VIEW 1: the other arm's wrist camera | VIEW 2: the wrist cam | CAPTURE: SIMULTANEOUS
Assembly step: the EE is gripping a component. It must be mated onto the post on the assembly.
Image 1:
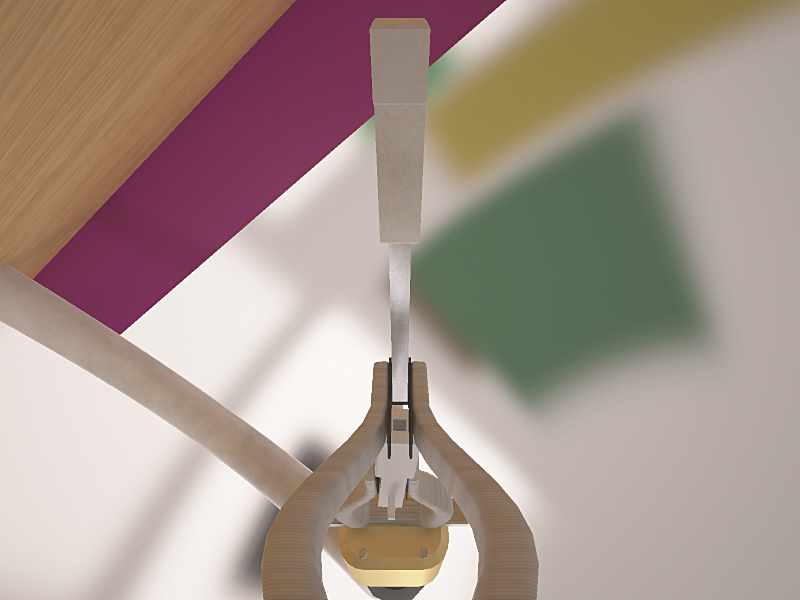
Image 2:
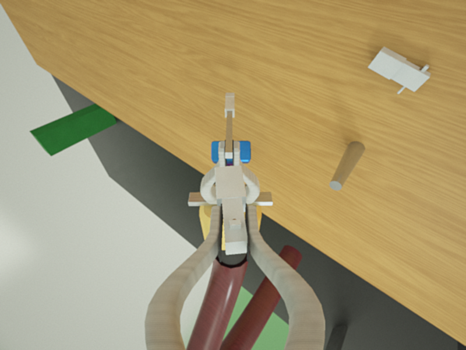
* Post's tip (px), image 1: (399, 395)
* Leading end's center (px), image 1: (399, 425)
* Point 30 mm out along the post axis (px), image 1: (399, 435)
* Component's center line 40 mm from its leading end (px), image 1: (391, 479)
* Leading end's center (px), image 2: (228, 174)
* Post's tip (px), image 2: (228, 155)
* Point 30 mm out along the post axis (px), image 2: (228, 183)
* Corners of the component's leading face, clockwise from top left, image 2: (214, 166), (241, 164), (240, 181), (216, 183)
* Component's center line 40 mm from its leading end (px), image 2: (234, 231)
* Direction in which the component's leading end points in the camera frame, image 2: [-0.10, -0.76, 0.64]
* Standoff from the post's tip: 21 mm
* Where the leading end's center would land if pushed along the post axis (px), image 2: (228, 155)
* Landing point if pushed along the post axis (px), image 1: (399, 395)
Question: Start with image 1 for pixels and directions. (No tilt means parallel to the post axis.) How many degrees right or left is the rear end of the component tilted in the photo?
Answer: 5° left.
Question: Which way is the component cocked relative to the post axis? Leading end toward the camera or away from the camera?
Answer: Away
